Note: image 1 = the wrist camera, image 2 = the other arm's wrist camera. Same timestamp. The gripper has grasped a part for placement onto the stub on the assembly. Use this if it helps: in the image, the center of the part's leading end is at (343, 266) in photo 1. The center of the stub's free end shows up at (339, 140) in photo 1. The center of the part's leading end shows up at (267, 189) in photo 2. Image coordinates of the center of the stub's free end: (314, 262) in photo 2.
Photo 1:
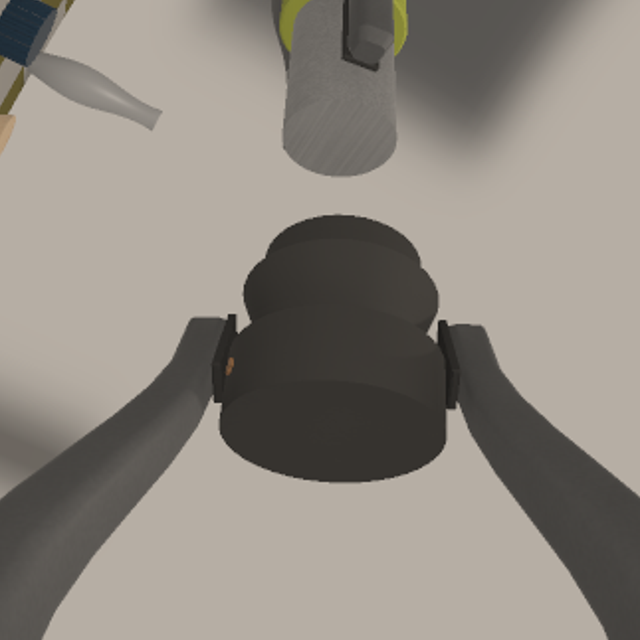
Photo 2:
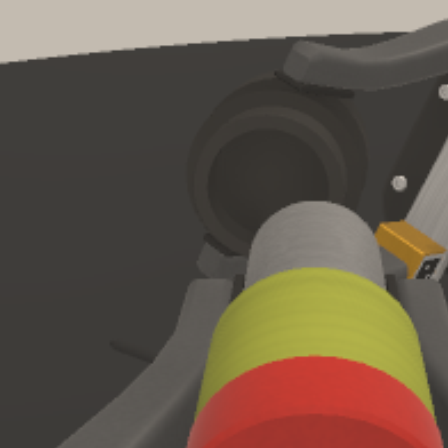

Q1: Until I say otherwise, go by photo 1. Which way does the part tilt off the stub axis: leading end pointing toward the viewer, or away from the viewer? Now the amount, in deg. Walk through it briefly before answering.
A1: If it were straight, the part would be seen about 57° from end-on
It's seen about 51° from end-on
Its tail end leans 57 - 51 = 6° toward the viewer, so its leading end points away from the viewer
Answer: 6° away
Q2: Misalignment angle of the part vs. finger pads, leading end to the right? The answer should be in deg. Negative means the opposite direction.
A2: 2
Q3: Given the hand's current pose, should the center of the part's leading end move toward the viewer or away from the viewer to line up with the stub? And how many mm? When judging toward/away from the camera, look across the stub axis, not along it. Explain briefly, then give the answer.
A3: Photo 1: leading end at (343, 266), stub at (339, 140)
Photo 2: leading end at (267, 189), stub at (314, 262)
Let g be the gap along the axis, d the offset away from photo 1's camera, and s the offset to the right in photo 1
s ≈ 1.4 mm
In photo 1 it looks 23.8 mm out along the axis: 0.73 g + 0.68 d = 23.8
In photo 2 it looks -9.0 mm across the axis (right is positive): -0.91 d + 0.41 s = -9.0
Solving: g = 22.8 mm, d = 10.5 mm
Answer: 10.5 mm toward
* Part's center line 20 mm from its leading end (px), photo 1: (337, 356)
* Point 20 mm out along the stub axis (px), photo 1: (336, 222)
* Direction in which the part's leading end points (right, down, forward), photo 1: [0.05, -0.83, 0.56]
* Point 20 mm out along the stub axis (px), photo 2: (314, 221)
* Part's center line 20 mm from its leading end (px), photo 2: (280, 165)
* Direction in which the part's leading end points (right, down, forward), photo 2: [-0.08, 0.38, -0.92]
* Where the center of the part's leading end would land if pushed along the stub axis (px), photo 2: (260, 231)
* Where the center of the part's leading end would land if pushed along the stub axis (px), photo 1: (345, 175)
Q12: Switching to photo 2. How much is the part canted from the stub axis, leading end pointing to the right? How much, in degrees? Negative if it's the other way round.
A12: -5
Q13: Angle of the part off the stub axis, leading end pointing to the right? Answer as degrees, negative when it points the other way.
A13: -5
